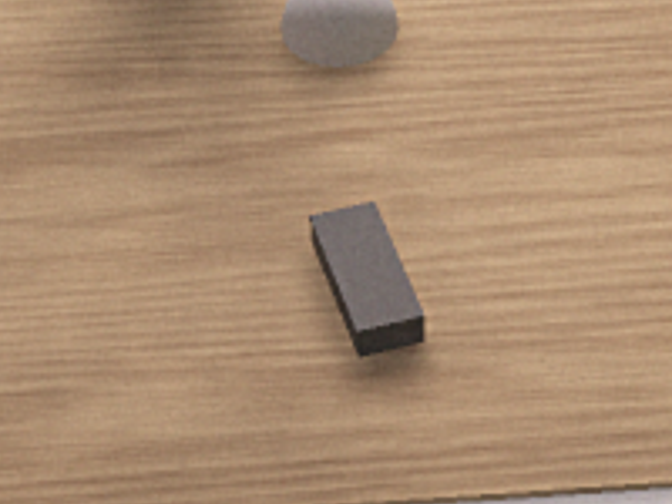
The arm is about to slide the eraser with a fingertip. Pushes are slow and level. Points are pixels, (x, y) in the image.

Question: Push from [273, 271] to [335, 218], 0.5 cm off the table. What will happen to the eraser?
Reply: It slides, and turns clockwise by about 30° (seen from above).
